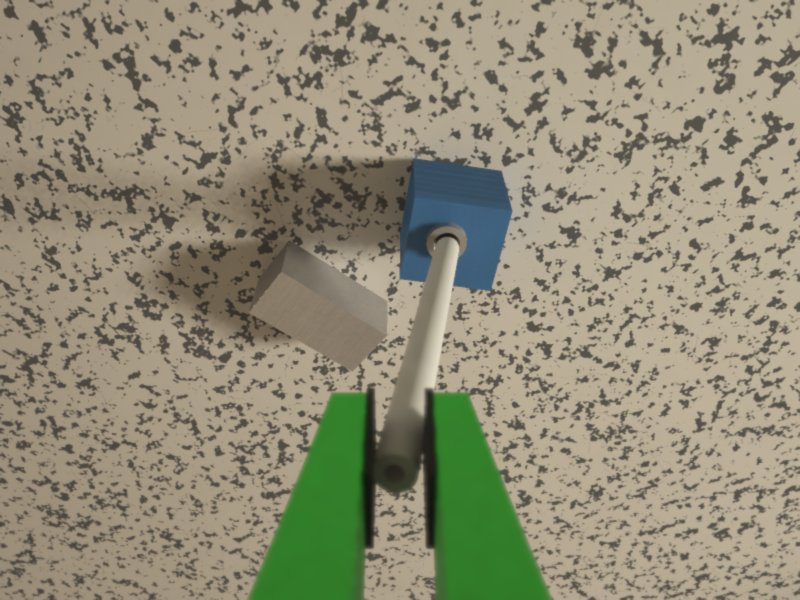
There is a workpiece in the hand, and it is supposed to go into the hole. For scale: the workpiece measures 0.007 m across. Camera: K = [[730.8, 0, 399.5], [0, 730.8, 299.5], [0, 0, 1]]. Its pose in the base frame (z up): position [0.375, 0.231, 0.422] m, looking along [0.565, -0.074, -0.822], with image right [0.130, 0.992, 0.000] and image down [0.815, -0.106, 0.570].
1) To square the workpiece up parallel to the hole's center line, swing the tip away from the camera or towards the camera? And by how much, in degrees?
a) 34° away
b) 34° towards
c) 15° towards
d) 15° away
c

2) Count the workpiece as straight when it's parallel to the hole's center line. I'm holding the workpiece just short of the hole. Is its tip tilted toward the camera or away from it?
Away from the camera.

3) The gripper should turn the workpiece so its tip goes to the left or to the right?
So the tip goes to the left.

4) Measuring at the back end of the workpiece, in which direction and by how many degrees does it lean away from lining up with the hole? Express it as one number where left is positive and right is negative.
+5°

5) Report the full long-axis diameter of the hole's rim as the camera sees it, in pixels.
25 px

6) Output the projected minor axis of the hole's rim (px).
21 px

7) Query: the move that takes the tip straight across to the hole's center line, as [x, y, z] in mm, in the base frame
[0.0, -0.1, 0.0]

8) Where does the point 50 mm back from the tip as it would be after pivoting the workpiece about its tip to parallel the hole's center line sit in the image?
[458, 354]

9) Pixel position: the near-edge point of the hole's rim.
[445, 233]

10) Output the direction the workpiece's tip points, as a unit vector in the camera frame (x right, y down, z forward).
[0.13, -0.35, 0.93]

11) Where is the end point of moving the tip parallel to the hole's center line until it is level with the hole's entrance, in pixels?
[446, 244]

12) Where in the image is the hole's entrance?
[446, 244]

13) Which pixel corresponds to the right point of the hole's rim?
[459, 242]

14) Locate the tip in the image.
[447, 248]

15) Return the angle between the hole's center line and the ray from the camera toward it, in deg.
31°

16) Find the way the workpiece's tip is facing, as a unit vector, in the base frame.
[0.26, 0.09, -0.96]
